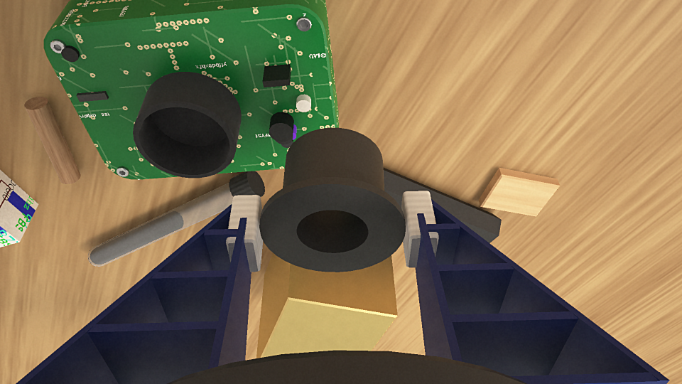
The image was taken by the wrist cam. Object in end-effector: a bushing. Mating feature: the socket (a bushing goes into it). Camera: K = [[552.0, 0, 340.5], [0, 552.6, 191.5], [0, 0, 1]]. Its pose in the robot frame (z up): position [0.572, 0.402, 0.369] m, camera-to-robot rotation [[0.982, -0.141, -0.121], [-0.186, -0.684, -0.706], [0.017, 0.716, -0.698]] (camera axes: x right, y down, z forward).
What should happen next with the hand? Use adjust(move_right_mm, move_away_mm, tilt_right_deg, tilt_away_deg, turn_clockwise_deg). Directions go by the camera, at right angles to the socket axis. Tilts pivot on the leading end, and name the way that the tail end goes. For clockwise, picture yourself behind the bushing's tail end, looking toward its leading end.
adjust(-40.6, 17.6, 1, -4, 0)

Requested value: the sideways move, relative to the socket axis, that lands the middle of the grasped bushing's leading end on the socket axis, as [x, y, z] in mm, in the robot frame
[-44.2, -0.4, 0.0]

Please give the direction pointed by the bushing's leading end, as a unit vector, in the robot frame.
[0.04, 0.05, -1.00]

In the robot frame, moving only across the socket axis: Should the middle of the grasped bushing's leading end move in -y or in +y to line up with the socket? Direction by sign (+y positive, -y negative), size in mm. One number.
-0.4

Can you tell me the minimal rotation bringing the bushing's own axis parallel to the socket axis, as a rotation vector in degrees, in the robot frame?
[-3, 2, 0]
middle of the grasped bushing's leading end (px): [334, 163]
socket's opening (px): [185, 143]
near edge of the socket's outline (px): [185, 108]
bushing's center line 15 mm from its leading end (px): [333, 208]
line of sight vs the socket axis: 43 degrees
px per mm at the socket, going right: 3.6
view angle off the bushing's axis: 46 degrees
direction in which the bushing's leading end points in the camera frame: [0.01, -0.76, 0.65]
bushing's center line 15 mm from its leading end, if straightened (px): [334, 206]
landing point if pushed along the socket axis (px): [333, 117]
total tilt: 4 degrees
